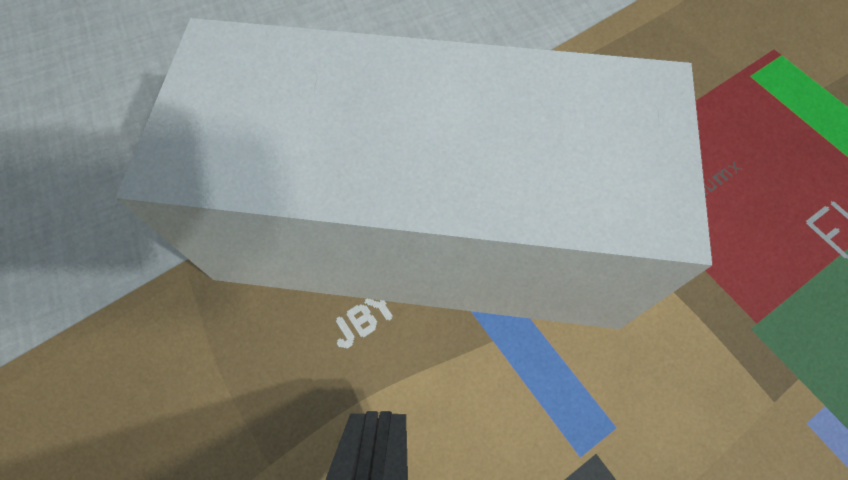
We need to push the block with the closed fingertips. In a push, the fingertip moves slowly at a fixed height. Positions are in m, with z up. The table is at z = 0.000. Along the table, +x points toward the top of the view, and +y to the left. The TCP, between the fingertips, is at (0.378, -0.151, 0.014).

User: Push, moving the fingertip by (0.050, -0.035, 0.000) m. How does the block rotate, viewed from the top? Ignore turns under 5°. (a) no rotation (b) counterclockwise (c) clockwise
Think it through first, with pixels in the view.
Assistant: The push goes from (380, 429) to (534, 207).
In the view, it goes mostly up.
The center of mass is at (421, 185). Projected to the push's height, it's at (421, 202).
The push's line passes right of the center of mass.
Pushing up, right of the center of mass, turns it counterclockwise.
Answer: b
